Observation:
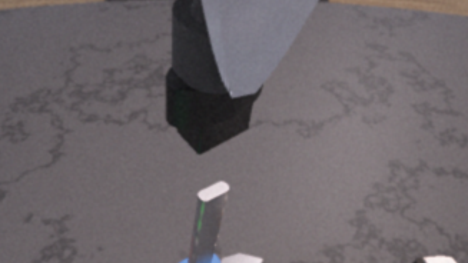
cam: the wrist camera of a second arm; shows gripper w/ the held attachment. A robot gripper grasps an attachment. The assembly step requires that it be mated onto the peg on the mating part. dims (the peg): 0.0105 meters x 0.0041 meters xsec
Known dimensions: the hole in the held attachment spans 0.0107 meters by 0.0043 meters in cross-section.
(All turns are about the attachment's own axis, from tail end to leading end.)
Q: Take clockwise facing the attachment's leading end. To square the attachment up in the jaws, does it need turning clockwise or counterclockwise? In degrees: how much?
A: counterclockwise, 17 degrees

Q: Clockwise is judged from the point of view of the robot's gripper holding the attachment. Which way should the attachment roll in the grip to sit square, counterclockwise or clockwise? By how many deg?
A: clockwise, 17 degrees

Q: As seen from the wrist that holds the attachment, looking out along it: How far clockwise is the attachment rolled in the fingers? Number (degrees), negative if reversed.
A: -17
